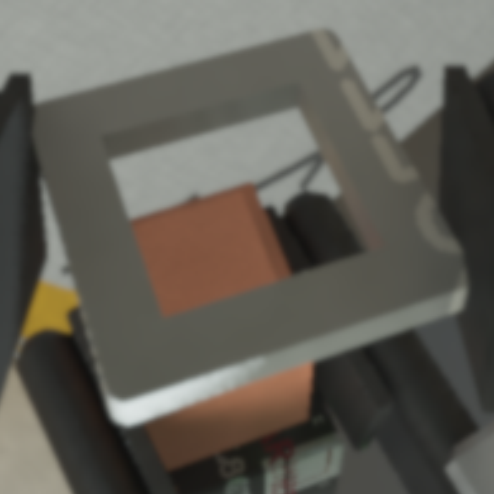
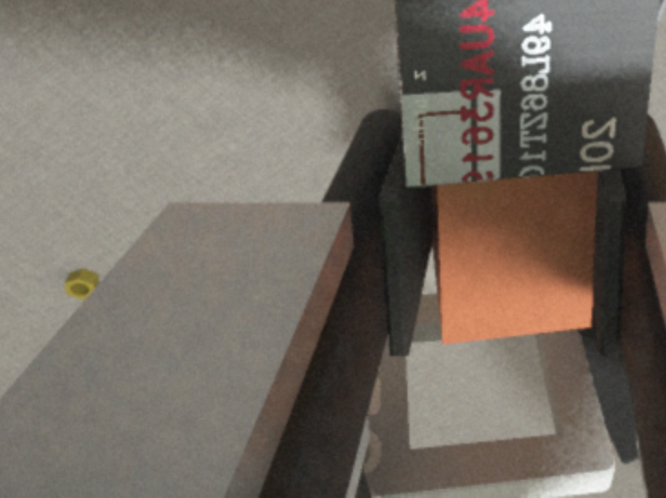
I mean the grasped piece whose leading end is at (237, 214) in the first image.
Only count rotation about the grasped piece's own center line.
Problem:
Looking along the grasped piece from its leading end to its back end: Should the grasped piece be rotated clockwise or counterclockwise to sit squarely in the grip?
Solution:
counterclockwise
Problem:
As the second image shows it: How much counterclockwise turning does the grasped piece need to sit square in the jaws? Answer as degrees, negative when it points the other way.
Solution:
20
